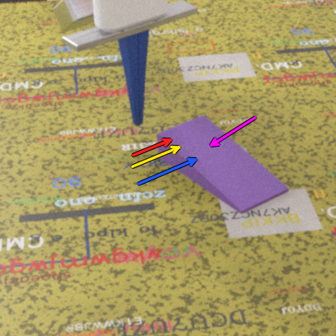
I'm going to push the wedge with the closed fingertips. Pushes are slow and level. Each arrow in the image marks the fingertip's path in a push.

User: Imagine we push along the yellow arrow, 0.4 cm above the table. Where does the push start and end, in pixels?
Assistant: From [132, 166] to [178, 147]

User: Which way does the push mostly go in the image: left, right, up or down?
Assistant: right

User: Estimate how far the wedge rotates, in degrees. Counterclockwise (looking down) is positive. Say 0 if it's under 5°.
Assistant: -18
